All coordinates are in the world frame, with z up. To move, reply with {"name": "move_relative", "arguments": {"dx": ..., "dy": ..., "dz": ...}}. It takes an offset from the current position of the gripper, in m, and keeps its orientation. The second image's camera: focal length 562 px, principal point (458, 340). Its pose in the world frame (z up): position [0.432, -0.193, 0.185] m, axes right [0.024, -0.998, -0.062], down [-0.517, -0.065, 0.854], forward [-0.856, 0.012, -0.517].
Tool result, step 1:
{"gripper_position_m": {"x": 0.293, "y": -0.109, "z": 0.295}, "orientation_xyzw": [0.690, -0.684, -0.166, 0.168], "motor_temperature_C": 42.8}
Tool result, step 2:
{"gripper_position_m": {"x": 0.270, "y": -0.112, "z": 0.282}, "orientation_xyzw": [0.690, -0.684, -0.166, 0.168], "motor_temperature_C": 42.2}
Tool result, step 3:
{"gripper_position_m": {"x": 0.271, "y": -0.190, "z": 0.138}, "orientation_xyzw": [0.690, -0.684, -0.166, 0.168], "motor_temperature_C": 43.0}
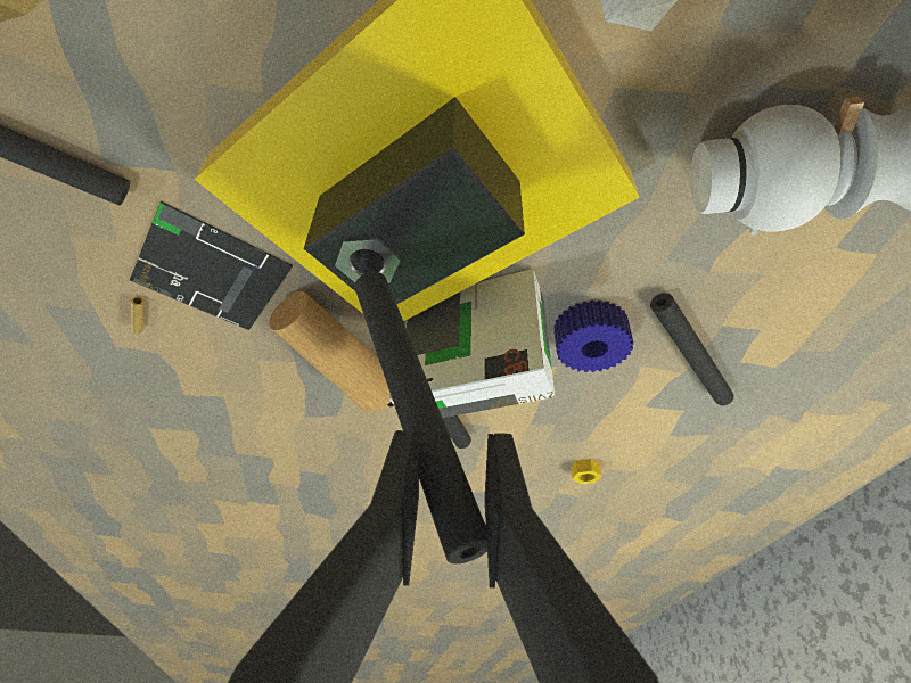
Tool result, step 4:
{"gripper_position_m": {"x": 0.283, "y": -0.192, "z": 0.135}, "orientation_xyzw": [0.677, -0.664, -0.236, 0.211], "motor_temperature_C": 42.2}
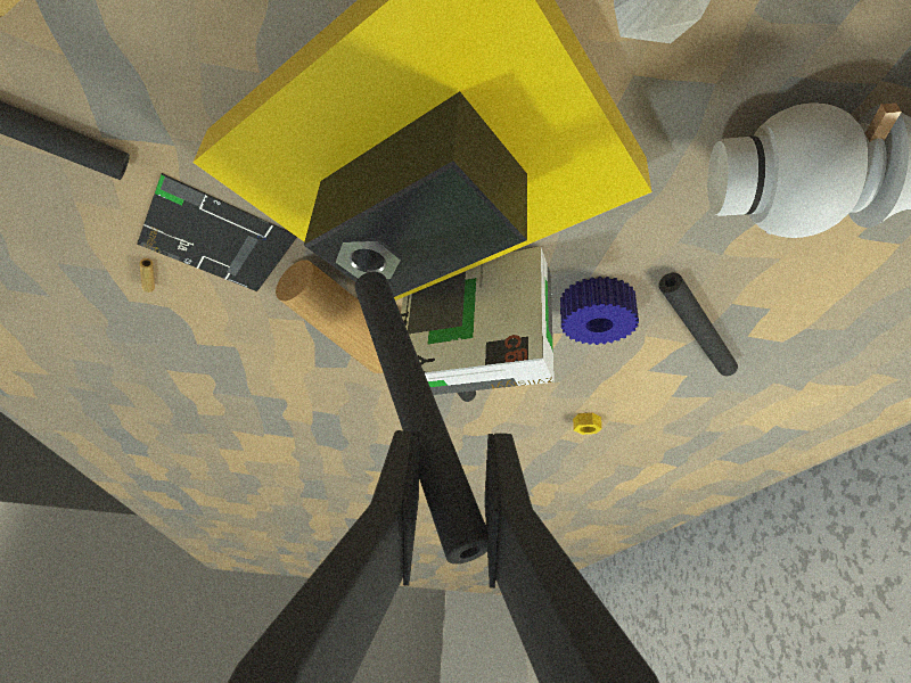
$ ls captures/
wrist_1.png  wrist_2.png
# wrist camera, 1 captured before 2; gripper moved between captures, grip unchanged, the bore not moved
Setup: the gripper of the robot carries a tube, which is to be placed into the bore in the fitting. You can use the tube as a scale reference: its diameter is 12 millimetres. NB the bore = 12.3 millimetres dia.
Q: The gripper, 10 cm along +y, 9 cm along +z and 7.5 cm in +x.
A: {"name": "move_relative", "arguments": {"dx": 0.075, "dy": 0.100, "dz": 0.090}}
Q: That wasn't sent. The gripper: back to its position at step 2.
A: {"name": "move_relative", "arguments": {"dx": -0.013, "dy": 0.080, "dz": 0.147}}
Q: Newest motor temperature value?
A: 42.2 C
